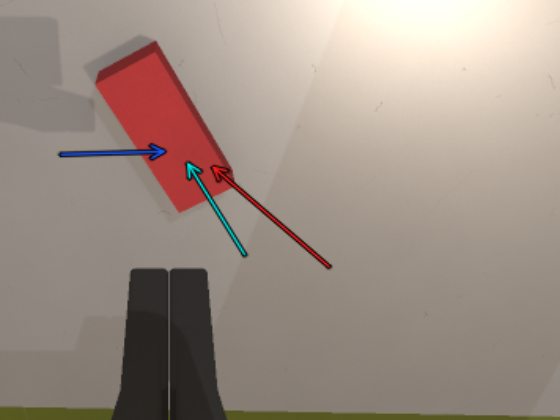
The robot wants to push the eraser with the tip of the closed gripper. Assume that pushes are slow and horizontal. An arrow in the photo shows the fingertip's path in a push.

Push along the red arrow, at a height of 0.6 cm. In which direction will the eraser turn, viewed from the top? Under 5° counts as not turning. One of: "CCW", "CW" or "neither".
neither
